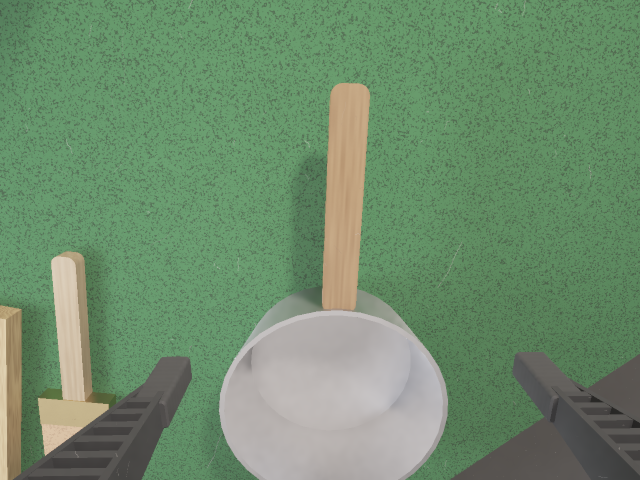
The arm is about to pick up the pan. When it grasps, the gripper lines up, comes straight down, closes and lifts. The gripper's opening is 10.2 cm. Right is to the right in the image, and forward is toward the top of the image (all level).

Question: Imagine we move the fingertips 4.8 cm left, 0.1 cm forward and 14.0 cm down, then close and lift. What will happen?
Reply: A finger hits the pan on the way in.

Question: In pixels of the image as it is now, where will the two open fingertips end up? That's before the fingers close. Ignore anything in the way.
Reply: (181, 239) and (339, 237)

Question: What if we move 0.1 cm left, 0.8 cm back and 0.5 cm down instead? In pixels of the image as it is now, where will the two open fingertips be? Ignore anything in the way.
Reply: (196, 379) and (500, 375)

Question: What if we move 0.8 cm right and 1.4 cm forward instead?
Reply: (214, 327) and (546, 322)

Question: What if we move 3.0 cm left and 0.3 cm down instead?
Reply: (102, 362) and (417, 358)

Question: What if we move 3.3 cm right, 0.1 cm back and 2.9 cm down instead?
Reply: (298, 324) and (561, 321)

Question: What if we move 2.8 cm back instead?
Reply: (199, 439) and (501, 435)

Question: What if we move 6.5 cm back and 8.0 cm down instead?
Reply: (245, 384) and (430, 382)

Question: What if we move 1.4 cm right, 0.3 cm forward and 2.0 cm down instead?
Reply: (245, 327) and (526, 323)
